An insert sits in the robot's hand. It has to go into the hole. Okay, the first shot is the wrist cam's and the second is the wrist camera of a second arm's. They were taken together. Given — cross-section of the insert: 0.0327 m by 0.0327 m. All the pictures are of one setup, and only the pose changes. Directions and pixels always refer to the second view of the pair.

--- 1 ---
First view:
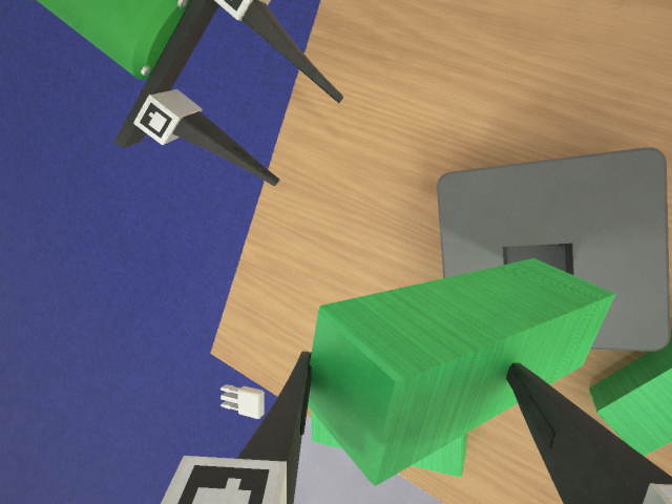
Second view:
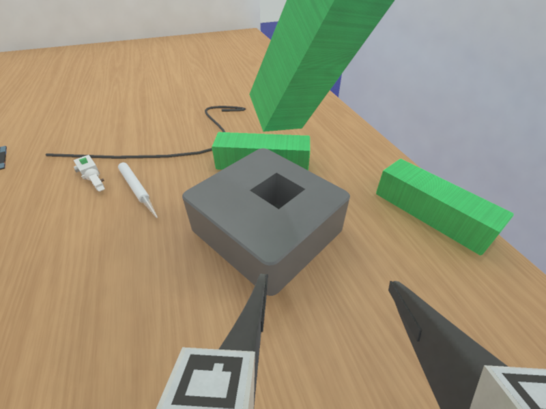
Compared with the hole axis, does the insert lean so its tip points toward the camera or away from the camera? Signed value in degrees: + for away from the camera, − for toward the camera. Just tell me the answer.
22
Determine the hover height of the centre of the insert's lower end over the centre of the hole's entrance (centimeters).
7.21 cm

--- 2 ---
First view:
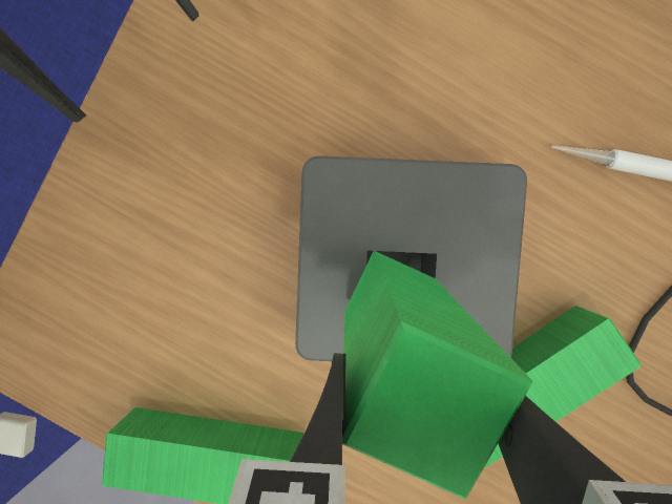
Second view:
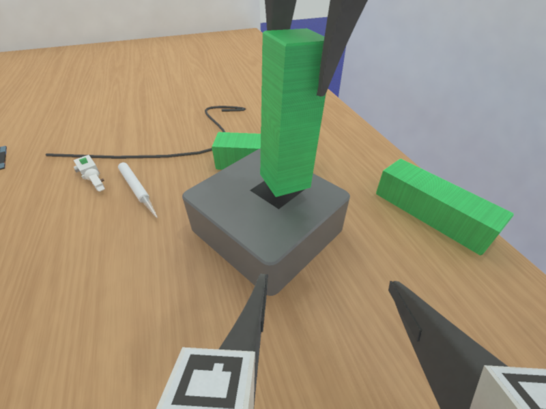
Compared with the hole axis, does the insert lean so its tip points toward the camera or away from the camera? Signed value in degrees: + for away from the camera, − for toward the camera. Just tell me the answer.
-2
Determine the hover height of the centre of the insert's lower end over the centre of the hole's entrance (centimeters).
1.15 cm

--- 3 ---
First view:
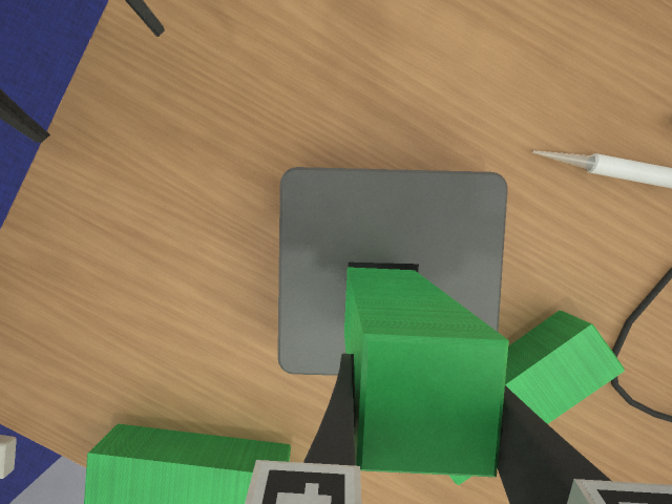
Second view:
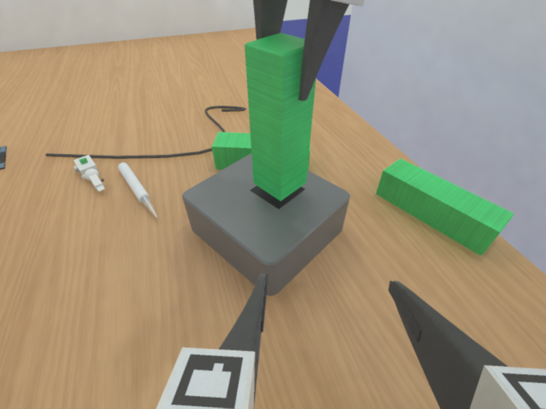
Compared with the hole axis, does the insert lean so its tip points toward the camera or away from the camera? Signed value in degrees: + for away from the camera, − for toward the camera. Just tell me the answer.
0
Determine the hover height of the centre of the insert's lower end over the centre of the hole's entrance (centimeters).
0.80 cm
